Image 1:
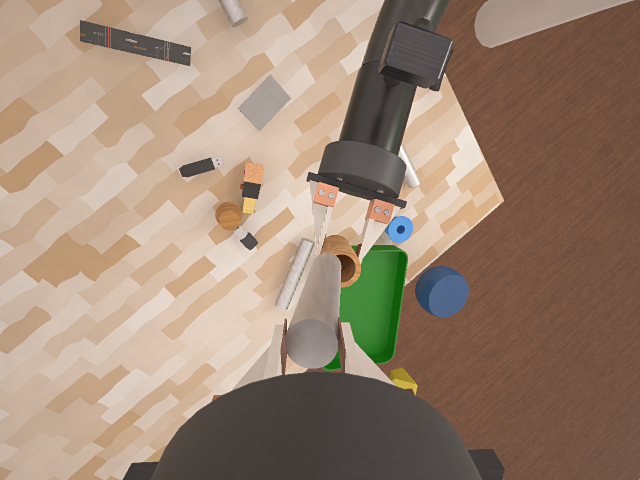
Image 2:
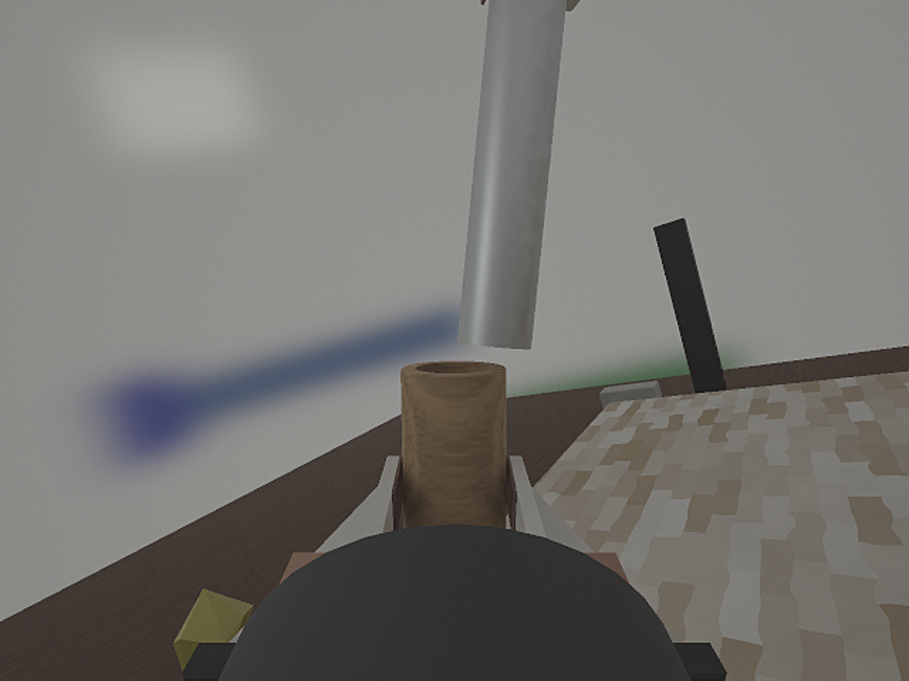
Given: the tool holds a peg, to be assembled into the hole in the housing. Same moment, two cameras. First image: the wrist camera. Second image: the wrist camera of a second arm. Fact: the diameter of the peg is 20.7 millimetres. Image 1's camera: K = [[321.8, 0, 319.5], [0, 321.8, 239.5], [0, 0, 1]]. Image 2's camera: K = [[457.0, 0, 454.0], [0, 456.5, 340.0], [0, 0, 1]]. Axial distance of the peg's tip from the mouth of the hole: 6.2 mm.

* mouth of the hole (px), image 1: [341, 268]
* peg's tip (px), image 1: [326, 266]
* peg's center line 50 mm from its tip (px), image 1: [321, 291]
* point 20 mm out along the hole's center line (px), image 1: [344, 276]
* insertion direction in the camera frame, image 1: [-0.03, -0.19, 0.98]
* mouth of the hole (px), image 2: [453, 367]
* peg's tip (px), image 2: [494, 345]
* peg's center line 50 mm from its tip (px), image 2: [511, 164]
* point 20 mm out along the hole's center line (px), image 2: [452, 296]
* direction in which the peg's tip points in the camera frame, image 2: [-0.09, 0.99, 0.05]
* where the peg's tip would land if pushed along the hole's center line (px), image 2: [494, 367]
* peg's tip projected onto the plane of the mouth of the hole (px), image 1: [326, 264]

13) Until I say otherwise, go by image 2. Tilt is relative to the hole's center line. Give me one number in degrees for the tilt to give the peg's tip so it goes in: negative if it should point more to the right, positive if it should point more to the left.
-6°

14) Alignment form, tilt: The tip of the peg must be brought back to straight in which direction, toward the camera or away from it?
The tip must be brought back 2° away from the camera.
